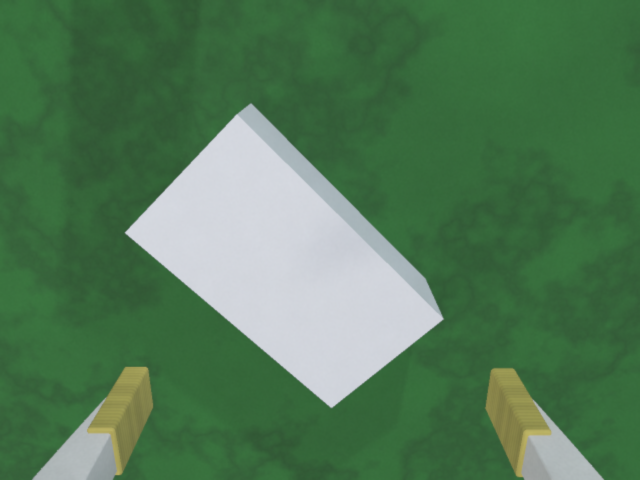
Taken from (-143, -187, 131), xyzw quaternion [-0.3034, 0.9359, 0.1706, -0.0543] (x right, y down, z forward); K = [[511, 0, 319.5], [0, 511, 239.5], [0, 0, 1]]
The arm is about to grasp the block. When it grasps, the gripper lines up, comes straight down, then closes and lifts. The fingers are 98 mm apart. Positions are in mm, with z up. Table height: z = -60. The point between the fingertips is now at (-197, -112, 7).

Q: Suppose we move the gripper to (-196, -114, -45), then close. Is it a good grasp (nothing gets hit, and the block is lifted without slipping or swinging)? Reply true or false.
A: true
